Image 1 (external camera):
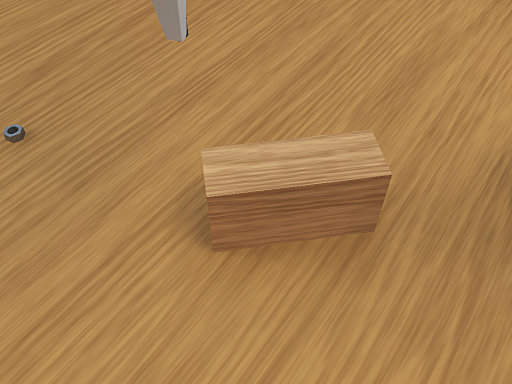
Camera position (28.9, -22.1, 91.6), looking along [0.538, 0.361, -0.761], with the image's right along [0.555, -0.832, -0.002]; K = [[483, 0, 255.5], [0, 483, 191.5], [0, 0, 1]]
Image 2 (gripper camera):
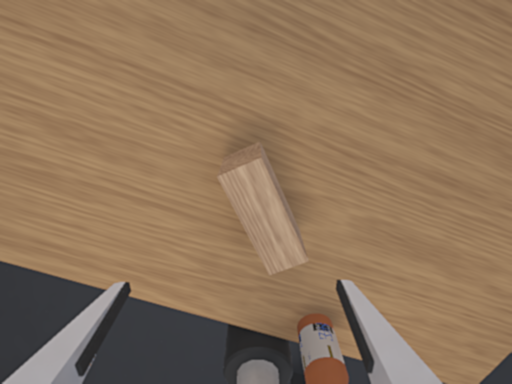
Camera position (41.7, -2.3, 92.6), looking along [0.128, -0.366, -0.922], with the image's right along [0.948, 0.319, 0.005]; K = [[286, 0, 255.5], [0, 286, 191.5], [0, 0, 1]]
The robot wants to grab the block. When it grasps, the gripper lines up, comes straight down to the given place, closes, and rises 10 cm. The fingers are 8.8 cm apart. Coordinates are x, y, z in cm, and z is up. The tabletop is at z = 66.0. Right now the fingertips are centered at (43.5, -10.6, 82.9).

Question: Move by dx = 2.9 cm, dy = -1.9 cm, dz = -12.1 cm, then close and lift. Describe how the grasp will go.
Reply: It's held firmly, and lifts cleanly.
